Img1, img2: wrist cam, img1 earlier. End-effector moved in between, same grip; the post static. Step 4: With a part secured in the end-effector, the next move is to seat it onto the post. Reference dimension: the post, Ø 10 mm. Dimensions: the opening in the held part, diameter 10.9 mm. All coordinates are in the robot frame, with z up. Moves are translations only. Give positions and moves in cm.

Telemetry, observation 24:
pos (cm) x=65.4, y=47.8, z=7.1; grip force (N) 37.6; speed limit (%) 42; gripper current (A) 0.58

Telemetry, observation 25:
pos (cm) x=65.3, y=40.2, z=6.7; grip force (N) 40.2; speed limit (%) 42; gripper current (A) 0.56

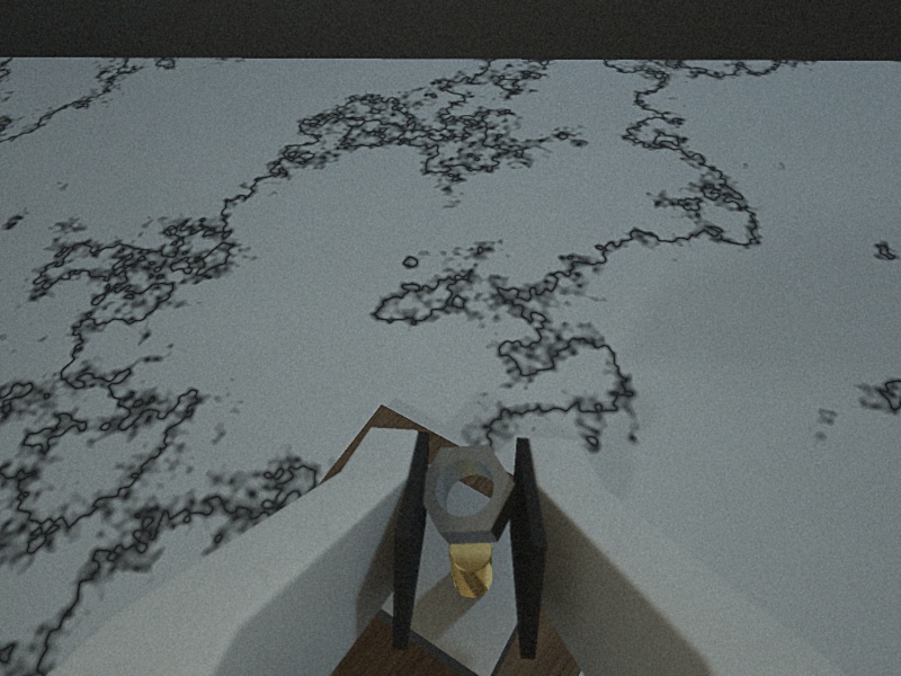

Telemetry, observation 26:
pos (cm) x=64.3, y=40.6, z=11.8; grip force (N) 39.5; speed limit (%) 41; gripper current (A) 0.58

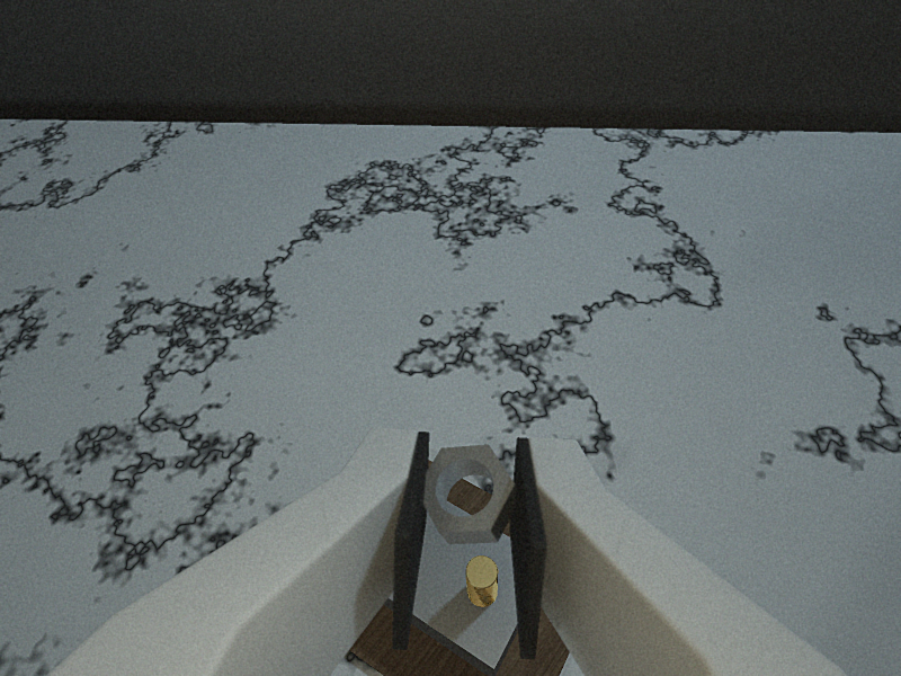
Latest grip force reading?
39.5 N
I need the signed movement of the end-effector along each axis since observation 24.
x=-1.1, y=-7.2, z=4.7
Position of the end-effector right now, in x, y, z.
x=64.3, y=40.6, z=11.8
